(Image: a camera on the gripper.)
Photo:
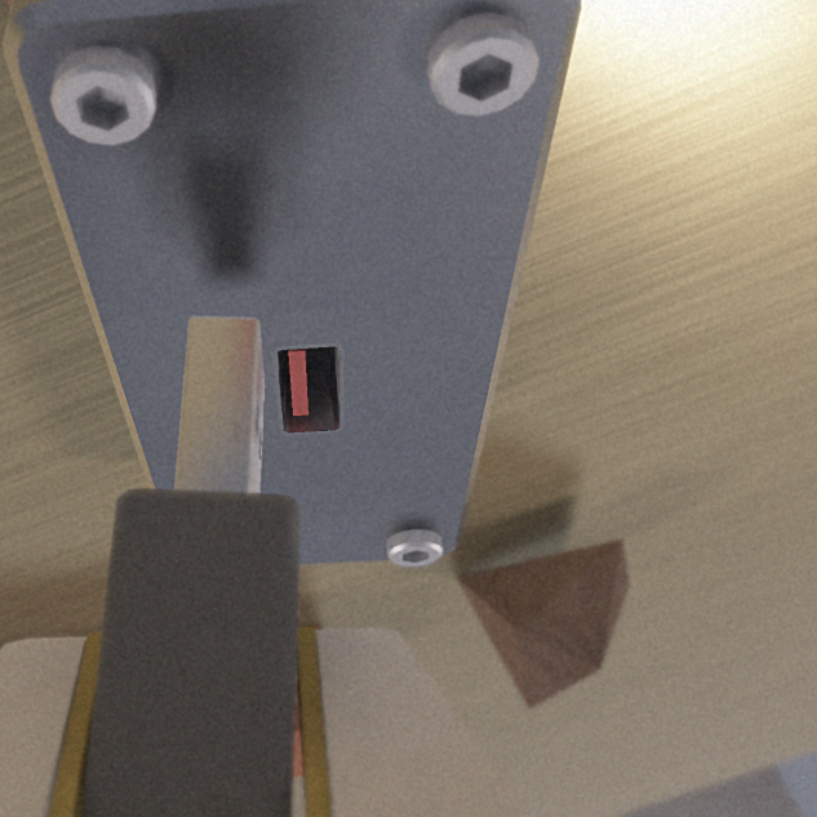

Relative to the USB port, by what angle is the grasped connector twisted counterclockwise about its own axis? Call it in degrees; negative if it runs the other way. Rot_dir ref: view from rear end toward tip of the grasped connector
-2

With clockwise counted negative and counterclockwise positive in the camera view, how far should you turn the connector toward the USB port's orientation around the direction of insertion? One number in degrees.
+2°

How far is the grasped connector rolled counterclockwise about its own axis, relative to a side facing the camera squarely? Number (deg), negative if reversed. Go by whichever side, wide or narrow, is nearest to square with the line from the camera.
5

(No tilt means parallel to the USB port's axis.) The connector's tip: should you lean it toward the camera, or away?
away

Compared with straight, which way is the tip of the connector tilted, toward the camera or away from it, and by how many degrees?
Toward the camera, 13°

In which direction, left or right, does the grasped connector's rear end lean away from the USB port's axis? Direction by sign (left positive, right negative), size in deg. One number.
5

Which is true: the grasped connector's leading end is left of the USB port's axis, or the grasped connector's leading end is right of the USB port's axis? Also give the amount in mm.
5.9 mm left

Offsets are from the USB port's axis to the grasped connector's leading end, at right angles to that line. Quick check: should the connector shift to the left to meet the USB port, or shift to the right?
It should shift to the right.

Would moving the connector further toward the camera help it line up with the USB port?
No

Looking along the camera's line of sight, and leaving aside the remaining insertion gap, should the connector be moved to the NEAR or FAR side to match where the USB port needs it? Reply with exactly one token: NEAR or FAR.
FAR
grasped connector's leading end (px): [229, 352]
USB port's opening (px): [309, 392]
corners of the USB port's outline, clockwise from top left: [275, 349], [339, 345], [340, 429], [283, 432]
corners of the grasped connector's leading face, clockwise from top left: [188, 314], [259, 315], [265, 385], [205, 383]
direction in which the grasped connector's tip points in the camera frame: [0.06, -0.92, 0.40]
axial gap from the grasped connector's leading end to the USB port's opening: 6.4 mm
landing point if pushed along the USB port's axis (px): [229, 281]
